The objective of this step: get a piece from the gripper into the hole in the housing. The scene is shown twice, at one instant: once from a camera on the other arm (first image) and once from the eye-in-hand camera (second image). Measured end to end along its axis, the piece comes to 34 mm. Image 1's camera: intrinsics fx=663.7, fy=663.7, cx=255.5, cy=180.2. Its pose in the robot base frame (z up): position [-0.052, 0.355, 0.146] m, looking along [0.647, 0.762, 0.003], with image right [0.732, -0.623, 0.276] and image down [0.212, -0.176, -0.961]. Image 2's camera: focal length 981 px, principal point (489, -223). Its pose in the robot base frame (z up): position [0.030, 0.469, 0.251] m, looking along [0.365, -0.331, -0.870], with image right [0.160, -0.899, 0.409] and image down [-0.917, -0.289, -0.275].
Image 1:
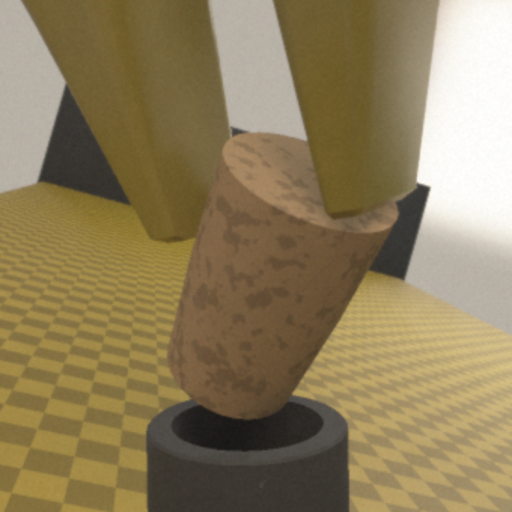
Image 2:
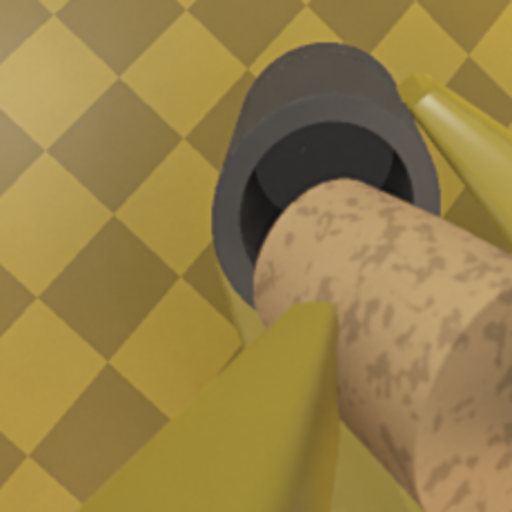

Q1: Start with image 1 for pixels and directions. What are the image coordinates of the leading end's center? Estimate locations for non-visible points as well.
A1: (230, 366)
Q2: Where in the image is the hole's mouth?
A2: (247, 421)
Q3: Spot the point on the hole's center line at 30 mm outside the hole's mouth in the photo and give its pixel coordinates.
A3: (244, 227)
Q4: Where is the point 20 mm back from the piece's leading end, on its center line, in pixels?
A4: (275, 261)
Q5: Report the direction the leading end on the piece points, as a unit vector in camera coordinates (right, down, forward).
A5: [-0.33, 0.84, 0.43]
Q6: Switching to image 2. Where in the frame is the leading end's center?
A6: (324, 259)
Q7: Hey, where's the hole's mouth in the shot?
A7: (328, 210)
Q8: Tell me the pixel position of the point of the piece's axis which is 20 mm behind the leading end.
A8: (423, 335)
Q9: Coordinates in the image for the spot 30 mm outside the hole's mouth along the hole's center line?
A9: (334, 298)
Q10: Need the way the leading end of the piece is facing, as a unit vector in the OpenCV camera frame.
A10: [-0.67, -0.06, 0.74]
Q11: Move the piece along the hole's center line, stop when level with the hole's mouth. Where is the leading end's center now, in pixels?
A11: (323, 235)
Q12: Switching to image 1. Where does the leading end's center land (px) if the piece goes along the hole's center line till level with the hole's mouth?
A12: (231, 426)
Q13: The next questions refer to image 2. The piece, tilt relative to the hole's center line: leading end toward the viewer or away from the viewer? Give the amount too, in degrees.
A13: 13° toward
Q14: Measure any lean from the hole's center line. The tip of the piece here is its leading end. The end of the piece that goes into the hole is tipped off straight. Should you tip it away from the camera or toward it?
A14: away
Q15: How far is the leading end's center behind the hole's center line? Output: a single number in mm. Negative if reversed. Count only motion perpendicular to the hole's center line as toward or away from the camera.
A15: 3.0
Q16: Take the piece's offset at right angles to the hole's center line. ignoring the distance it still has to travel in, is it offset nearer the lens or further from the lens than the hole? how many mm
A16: further from the lens, 3.0 mm
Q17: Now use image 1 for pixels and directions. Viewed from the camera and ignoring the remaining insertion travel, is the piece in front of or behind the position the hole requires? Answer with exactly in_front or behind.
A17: in_front
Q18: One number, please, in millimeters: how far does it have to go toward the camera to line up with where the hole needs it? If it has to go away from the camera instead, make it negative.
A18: -2.0 mm
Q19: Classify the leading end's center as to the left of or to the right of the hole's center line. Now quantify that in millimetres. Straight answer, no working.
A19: 2.4 mm left
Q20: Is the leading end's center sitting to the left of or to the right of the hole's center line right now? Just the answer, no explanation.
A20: Left
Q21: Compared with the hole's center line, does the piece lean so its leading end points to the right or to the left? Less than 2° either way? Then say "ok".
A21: Left
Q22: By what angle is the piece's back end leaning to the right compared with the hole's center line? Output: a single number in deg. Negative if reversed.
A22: 19
